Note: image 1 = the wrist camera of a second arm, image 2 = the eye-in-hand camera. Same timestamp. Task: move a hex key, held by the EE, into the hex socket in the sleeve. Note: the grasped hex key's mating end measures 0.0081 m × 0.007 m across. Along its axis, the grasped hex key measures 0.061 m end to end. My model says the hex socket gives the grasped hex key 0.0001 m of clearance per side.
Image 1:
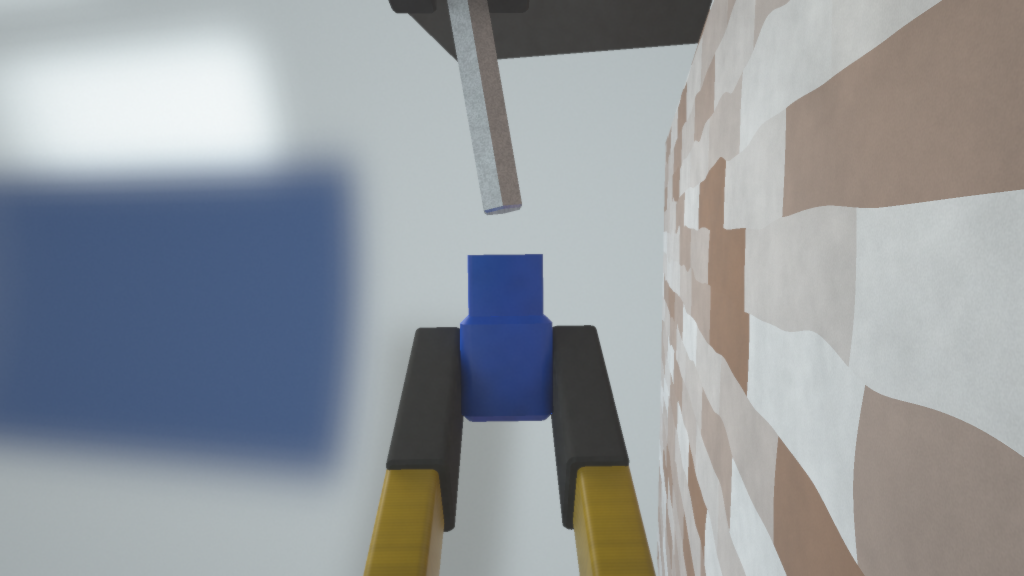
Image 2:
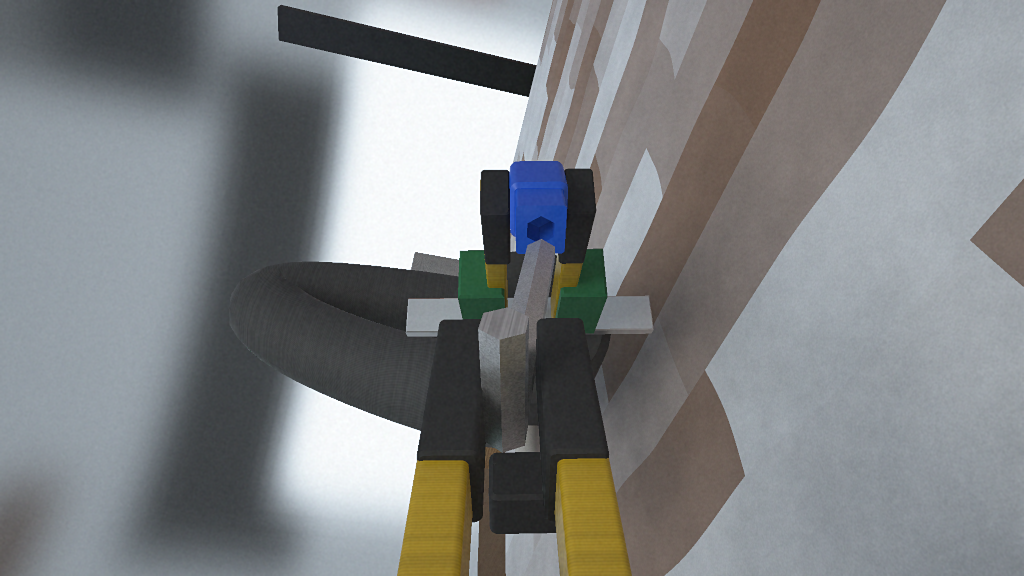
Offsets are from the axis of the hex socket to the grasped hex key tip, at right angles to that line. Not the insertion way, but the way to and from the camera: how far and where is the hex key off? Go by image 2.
2.0 mm too far from the camera

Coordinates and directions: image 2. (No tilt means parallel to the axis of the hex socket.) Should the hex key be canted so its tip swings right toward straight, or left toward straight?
Left

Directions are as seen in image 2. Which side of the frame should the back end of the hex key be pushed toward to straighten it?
Right

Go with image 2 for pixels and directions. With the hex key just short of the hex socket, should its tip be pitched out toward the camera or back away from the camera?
Out toward the camera

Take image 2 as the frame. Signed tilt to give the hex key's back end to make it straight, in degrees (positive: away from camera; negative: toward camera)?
+2°
